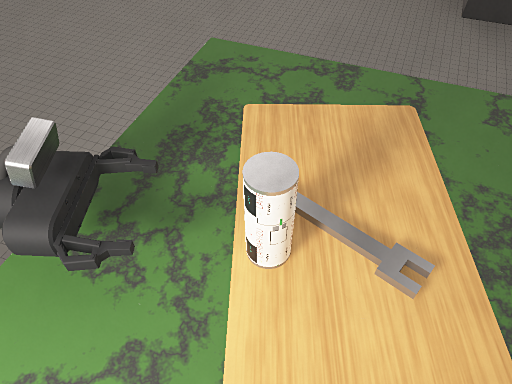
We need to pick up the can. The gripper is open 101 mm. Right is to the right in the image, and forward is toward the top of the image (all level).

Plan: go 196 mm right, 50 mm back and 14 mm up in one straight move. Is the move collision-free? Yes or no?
No
